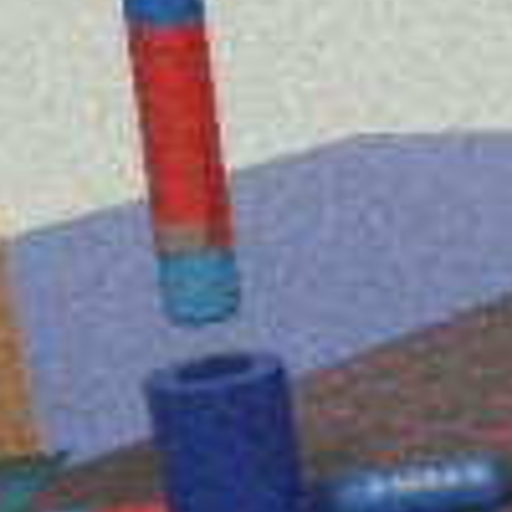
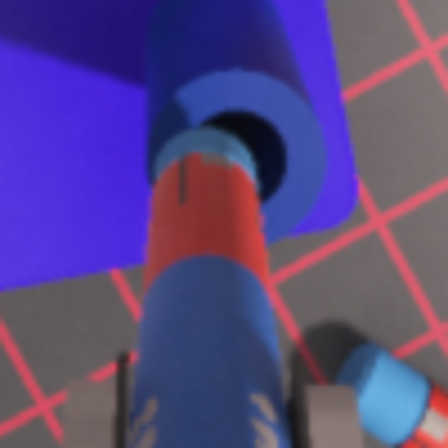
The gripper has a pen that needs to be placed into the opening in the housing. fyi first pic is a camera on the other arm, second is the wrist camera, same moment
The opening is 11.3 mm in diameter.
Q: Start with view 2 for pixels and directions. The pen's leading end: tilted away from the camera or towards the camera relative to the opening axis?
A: away

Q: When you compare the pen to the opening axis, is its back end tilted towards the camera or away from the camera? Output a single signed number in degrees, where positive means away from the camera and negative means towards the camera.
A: -3

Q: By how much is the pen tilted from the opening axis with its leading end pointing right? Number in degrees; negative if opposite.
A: 1
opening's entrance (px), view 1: (214, 370)
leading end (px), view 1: (203, 319)
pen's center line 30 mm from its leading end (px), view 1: (175, 100)
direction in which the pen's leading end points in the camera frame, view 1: [0.11, 0.96, 0.24]
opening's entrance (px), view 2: (236, 160)
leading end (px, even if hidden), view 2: (204, 176)
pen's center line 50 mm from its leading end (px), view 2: (207, 372)
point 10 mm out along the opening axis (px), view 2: (241, 192)
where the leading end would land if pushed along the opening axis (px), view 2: (202, 156)
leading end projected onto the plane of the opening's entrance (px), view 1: (211, 363)

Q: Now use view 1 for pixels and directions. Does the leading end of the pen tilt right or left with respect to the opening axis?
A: left

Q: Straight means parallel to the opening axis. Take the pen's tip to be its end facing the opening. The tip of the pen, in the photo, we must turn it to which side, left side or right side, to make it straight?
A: right
